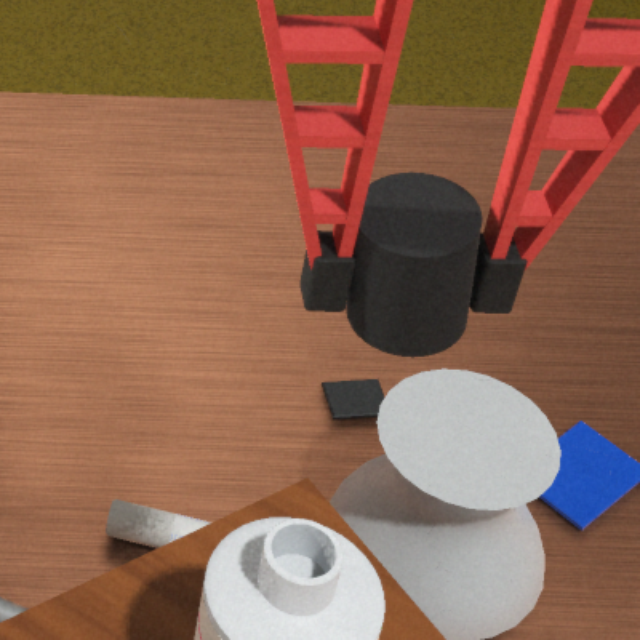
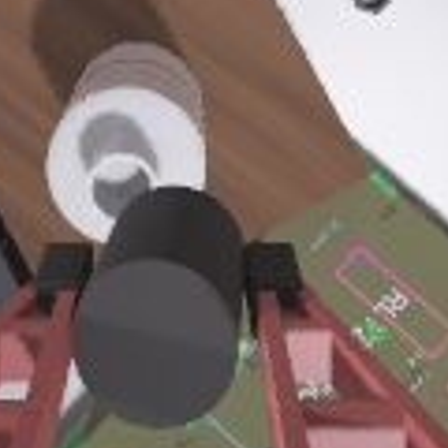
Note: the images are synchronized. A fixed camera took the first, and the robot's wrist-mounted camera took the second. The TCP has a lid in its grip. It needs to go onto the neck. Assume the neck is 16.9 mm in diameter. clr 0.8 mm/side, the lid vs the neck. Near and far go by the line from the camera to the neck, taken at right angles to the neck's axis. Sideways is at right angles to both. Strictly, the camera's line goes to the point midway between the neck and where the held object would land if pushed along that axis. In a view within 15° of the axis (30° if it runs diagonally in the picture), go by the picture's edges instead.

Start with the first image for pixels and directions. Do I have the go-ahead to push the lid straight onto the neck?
Not yet. Tilt the lid's rear end 6 degrees right and 2 degrees away from the camera, pivoting on its leading end. Move the lid 8.3 mm left and 16.1 mm toward the camera. Then guide it straight on.
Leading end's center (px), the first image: [406, 314]
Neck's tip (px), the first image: [303, 550]
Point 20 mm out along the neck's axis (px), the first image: [317, 492]
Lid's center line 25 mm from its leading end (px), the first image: [416, 220]
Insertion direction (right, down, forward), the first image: [-0.01, 0.76, 0.65]
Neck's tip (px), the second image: [121, 189]
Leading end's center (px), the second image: [177, 253]
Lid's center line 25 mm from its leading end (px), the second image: [155, 336]
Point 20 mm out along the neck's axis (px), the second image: [115, 225]
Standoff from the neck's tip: 60.4 mm
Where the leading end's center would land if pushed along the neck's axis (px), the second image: [179, 136]
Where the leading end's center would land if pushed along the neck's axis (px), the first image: [356, 504]
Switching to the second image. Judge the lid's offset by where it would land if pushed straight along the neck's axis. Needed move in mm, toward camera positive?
-13.7 mm
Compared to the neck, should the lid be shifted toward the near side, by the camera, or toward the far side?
Toward the far side, 13.7 mm.
